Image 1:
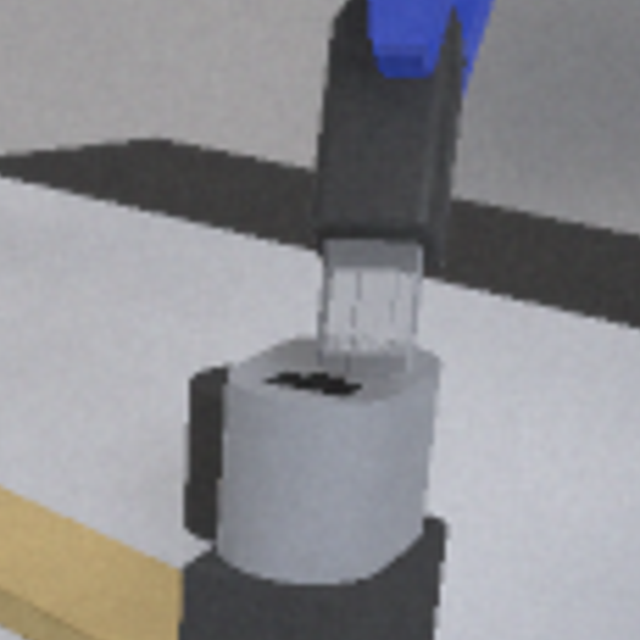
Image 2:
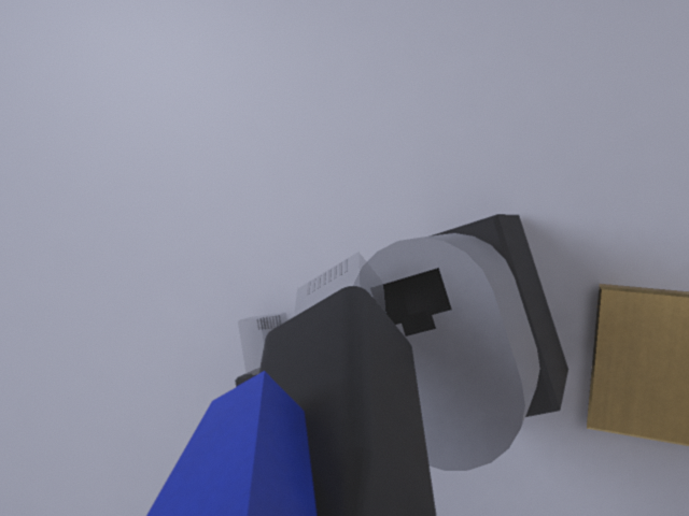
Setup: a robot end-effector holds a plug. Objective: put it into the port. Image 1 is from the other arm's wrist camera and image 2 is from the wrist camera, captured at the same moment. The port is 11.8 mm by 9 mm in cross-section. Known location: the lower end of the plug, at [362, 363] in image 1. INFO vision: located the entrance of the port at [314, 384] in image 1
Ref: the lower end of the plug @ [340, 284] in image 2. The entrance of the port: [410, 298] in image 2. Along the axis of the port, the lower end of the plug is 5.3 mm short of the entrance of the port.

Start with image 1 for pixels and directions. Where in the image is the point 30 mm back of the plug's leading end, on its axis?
[389, 135]
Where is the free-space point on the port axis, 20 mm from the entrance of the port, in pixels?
[327, 228]
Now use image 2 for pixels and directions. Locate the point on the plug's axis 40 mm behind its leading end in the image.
[336, 498]
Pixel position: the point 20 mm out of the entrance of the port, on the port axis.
[366, 317]
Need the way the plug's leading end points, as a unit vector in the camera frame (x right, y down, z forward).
[0.01, -0.50, 0.87]
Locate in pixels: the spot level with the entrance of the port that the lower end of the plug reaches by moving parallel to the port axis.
[352, 281]
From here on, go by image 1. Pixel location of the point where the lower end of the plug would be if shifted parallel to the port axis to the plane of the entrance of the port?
[358, 404]
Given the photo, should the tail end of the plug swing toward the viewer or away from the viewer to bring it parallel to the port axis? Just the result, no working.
toward
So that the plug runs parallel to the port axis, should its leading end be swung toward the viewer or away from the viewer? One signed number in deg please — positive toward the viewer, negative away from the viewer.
-34
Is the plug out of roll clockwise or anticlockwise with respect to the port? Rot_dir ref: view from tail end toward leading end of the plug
anticlockwise
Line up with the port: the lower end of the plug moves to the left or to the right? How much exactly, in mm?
left, 6 mm
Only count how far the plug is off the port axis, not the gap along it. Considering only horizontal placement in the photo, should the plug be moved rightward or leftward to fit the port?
It should be moved leftward.
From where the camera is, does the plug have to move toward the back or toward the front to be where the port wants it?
back
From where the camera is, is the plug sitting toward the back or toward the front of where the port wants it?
front
